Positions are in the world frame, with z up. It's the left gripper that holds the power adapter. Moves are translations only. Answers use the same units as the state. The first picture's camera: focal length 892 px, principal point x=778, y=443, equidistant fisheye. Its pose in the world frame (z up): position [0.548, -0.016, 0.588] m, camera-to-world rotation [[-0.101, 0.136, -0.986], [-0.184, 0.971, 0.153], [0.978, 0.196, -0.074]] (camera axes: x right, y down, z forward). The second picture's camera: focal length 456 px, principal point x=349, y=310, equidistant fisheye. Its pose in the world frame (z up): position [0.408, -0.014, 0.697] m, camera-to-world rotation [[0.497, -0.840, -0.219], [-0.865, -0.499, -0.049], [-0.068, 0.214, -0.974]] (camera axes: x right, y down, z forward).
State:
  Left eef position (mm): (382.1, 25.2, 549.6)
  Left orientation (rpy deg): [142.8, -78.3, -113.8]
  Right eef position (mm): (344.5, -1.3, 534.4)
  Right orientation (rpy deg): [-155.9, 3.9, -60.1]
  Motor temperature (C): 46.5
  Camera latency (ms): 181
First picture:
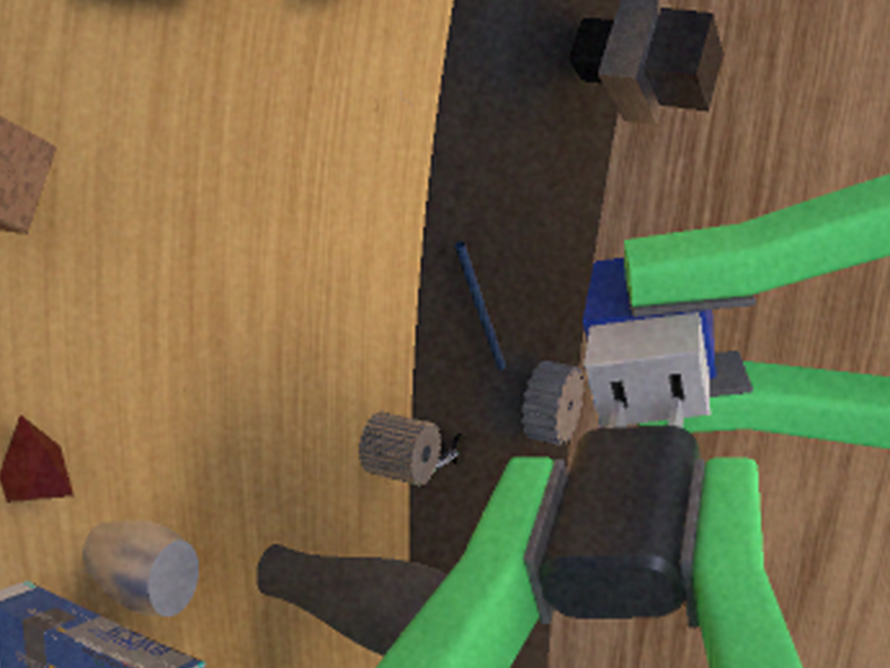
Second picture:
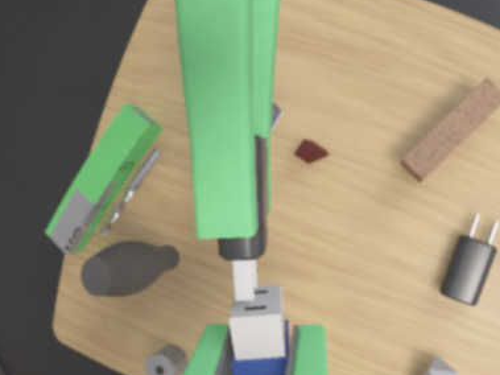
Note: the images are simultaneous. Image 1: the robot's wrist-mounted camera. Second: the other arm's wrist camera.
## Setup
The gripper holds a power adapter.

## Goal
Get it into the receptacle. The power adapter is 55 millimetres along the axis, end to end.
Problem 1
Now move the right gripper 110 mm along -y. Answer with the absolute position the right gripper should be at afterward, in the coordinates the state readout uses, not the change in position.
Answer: (344.5, -111.3, 534.4)
